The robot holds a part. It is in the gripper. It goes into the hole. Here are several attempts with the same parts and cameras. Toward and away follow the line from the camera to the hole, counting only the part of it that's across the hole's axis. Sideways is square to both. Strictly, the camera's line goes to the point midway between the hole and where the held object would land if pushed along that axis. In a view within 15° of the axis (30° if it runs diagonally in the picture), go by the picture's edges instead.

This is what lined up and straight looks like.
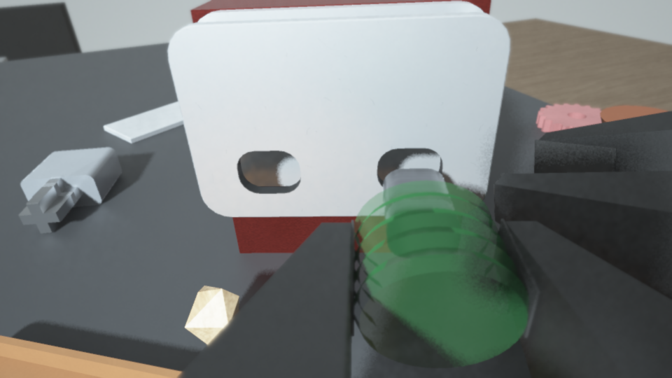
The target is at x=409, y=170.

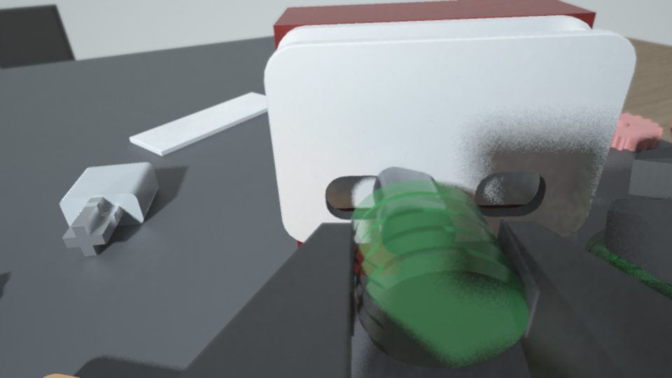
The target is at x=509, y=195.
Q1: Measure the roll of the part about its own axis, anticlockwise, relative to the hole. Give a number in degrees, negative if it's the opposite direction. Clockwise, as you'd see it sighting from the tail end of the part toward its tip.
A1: -16
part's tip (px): x=403, y=187
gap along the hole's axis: 1 mm

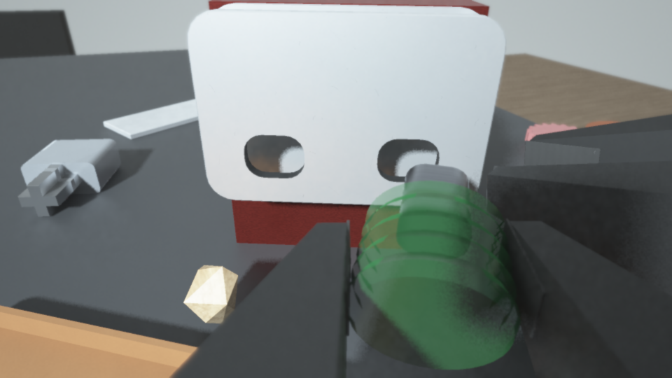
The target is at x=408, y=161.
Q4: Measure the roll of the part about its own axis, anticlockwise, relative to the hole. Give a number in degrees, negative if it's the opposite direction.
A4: -1
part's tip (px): x=436, y=183
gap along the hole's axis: 20 mm

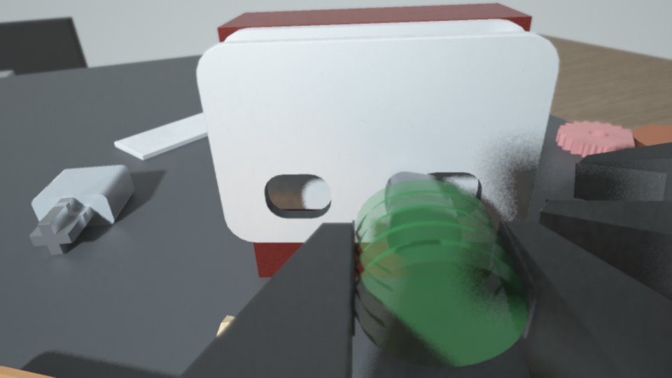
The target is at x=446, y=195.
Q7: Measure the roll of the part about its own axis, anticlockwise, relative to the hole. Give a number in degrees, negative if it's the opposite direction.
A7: -10
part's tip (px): x=414, y=192
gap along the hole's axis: 1 mm

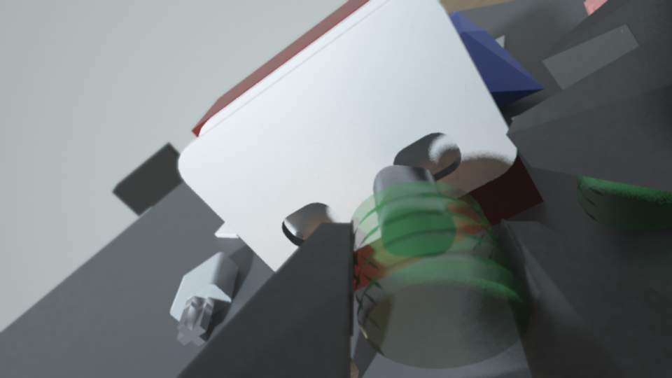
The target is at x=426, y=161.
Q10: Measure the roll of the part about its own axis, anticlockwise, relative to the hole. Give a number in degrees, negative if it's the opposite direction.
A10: -41
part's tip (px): x=403, y=184
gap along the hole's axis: 10 mm

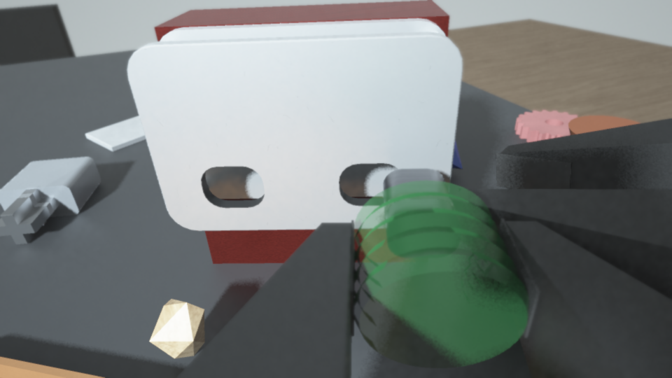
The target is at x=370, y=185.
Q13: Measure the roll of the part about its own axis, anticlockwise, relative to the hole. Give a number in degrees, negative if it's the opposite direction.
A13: 0
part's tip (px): x=413, y=187
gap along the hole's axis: 9 mm

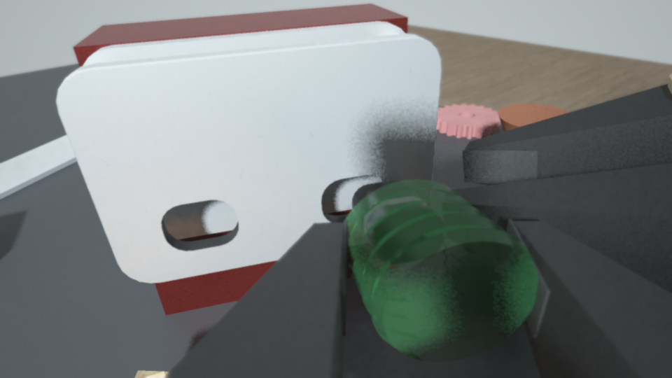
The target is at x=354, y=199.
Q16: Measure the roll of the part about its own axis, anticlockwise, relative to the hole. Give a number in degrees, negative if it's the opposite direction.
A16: -1
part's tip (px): x=380, y=201
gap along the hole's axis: 3 mm

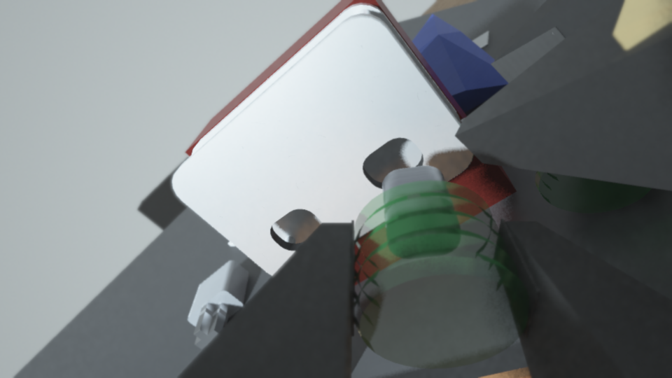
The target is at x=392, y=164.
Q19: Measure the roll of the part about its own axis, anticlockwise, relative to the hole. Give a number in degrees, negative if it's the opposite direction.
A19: -30
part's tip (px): x=413, y=185
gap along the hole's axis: 21 mm
